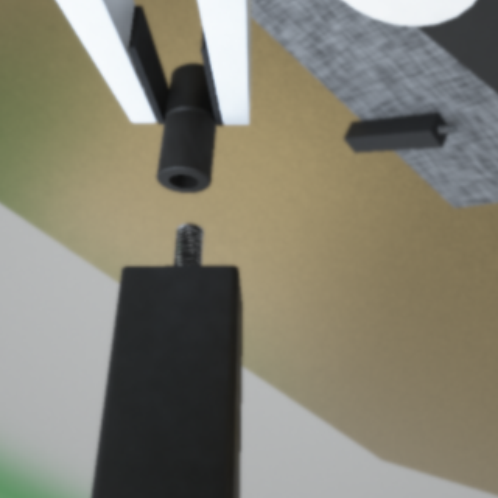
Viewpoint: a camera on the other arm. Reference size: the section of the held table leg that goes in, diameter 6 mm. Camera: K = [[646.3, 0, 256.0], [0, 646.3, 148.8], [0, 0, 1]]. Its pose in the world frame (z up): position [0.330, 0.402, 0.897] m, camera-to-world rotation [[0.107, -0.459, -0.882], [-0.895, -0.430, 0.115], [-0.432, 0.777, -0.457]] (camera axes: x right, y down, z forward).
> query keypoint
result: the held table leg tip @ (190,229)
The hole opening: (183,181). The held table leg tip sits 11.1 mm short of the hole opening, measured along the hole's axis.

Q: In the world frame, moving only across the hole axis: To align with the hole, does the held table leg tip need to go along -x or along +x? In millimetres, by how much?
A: 0.5 mm +x
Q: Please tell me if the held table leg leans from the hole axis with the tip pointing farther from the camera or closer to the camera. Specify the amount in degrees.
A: 6° farther
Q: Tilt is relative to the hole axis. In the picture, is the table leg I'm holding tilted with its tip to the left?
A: Yes
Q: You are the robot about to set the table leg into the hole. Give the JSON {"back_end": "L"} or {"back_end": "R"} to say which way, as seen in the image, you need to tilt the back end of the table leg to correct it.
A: {"back_end": "L"}
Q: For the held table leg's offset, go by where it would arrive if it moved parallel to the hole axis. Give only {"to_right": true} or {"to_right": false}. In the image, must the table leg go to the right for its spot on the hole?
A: {"to_right": false}
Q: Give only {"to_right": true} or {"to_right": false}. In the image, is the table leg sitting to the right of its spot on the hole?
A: {"to_right": true}
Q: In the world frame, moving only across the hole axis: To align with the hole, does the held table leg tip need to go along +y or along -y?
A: +y
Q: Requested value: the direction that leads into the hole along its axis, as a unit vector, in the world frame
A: [-0.05, 0.39, -0.92]
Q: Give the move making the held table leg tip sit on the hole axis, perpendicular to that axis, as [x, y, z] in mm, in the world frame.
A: [0.5, 2.4, 1.0]
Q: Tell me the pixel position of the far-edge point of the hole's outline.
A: (183,188)
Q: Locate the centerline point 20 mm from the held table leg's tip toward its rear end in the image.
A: (183,319)
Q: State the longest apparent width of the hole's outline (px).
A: 30
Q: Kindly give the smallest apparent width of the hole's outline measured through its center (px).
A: 14
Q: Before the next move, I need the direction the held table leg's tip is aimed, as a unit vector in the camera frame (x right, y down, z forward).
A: [0.00, -0.80, 0.59]
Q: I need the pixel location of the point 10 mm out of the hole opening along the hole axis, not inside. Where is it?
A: (178,222)
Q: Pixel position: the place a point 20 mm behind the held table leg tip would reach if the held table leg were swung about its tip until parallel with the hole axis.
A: (180,322)
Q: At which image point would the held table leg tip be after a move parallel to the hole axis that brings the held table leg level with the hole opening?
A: (195,183)
